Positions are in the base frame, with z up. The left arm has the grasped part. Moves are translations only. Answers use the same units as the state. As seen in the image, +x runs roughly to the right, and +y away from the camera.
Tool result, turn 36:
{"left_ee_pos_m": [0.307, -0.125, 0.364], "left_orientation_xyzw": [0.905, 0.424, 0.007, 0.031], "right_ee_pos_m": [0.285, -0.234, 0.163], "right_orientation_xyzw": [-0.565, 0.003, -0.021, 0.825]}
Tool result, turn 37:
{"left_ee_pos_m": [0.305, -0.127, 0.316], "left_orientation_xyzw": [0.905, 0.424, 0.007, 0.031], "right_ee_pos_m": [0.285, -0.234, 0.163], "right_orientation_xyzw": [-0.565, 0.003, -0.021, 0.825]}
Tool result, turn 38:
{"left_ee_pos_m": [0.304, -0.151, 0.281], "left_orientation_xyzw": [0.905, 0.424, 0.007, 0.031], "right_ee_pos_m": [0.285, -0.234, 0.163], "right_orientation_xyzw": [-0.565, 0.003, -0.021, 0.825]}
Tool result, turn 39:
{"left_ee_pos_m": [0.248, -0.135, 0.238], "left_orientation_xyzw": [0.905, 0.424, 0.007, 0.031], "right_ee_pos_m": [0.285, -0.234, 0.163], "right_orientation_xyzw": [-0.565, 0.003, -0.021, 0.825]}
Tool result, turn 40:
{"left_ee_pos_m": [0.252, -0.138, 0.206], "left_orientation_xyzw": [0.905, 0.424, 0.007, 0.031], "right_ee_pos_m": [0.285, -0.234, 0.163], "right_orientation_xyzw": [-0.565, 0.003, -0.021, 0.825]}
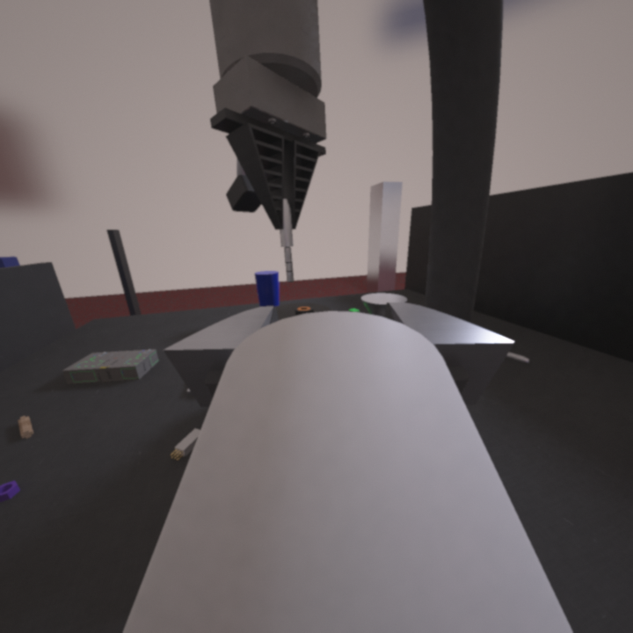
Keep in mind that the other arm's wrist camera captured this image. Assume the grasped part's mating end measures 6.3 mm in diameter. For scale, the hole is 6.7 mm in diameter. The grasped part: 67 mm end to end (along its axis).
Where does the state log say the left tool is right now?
[0.252, -0.138, 0.206]
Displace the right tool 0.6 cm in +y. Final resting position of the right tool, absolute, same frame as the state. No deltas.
[0.285, -0.228, 0.163]
